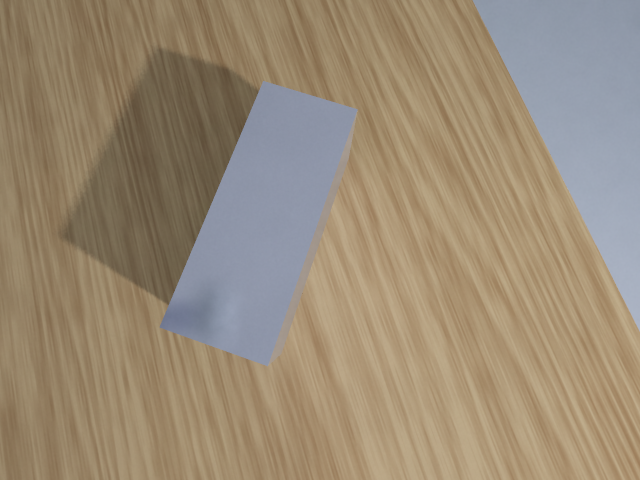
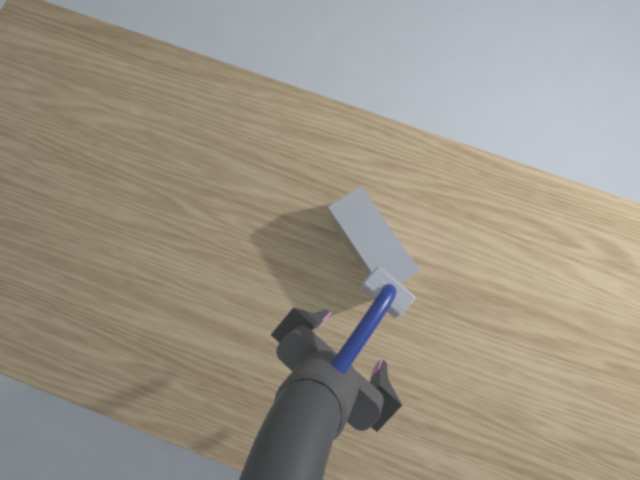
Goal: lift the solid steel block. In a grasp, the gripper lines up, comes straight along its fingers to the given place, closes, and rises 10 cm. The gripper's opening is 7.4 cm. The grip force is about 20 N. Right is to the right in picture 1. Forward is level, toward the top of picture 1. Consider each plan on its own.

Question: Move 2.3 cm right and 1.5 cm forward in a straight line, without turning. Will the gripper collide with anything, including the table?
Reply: No

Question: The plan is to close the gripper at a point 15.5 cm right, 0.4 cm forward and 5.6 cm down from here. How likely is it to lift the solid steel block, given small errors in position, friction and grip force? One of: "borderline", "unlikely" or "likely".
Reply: unlikely

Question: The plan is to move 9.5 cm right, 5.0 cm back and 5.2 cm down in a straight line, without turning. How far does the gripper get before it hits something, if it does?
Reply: About 8.7 cm

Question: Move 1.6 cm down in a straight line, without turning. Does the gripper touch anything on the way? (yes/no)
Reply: no
